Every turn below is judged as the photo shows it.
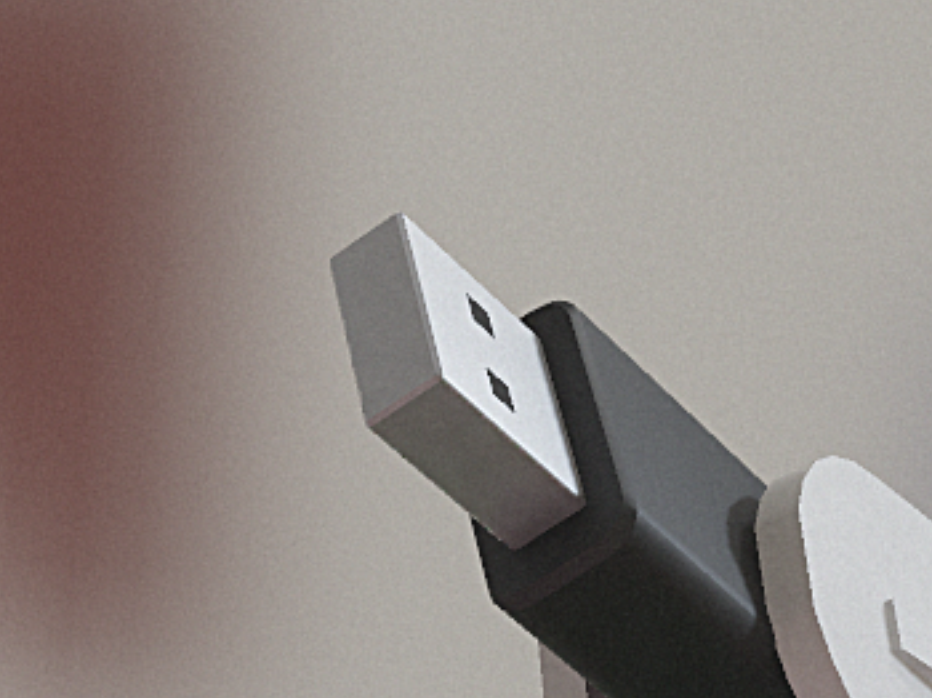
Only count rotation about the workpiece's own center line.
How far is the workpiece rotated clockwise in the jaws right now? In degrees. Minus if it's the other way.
-10
